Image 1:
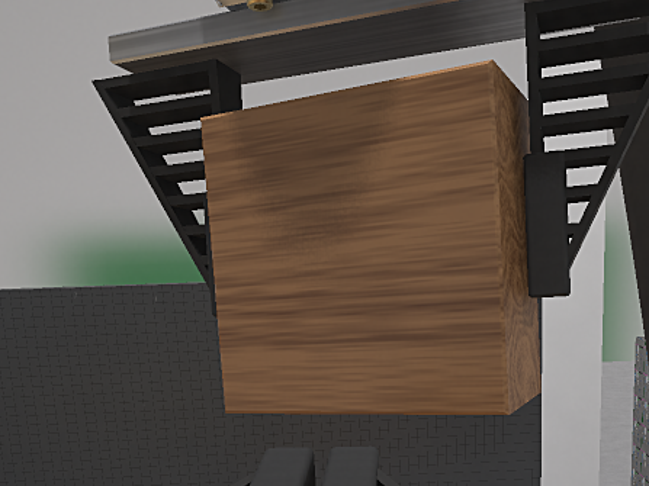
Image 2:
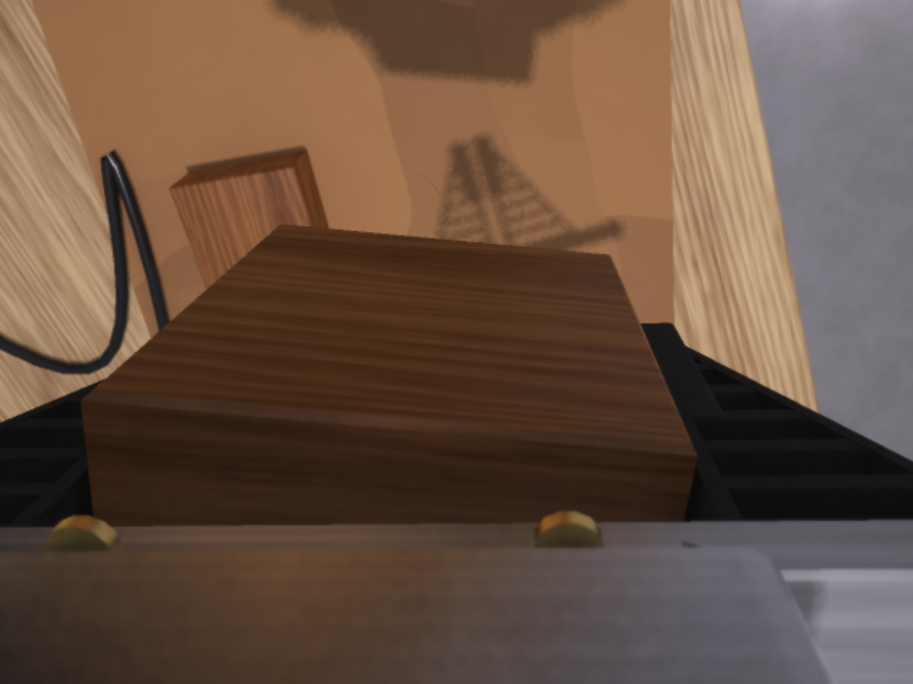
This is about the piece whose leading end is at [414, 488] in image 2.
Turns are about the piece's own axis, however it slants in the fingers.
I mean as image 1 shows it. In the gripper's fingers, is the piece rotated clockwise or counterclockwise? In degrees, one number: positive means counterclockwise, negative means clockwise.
0

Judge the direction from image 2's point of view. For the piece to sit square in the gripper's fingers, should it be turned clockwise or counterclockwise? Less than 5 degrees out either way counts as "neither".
neither
